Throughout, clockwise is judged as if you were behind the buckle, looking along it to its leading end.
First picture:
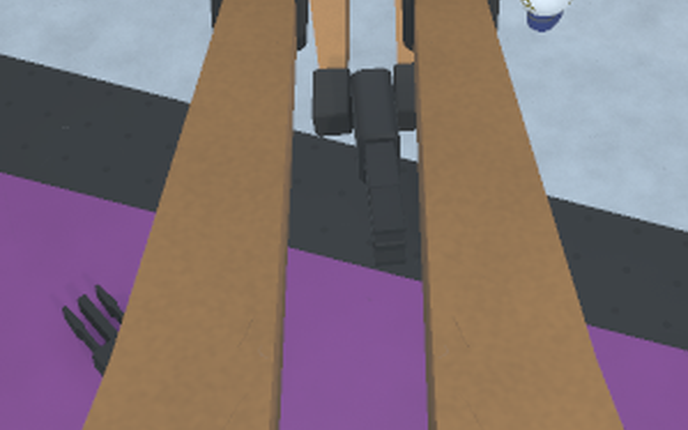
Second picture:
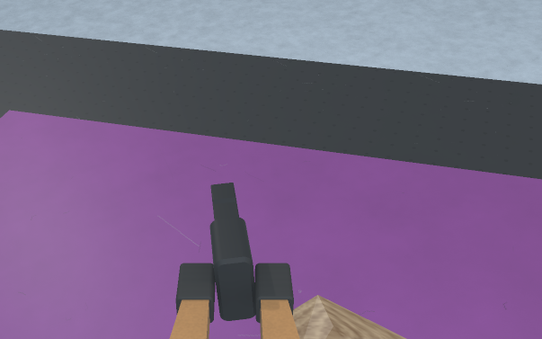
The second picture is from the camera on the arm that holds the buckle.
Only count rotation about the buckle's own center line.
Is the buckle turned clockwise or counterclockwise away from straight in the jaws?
counterclockwise
